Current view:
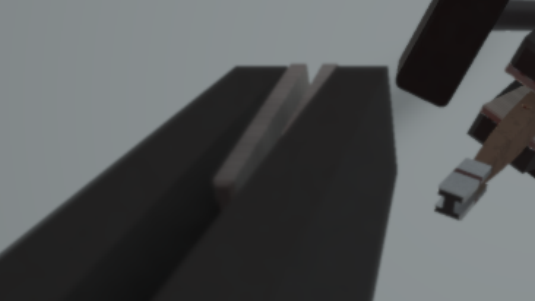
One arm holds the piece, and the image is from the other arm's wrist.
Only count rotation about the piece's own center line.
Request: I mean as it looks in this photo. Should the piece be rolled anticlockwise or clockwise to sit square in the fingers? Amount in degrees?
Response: 16° clockwise
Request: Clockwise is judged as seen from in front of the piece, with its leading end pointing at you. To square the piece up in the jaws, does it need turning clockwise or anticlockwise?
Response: clockwise
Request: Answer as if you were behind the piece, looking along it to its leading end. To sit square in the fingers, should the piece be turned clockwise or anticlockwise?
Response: anticlockwise
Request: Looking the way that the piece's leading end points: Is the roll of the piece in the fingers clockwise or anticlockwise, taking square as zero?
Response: clockwise
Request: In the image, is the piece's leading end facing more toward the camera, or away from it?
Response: toward
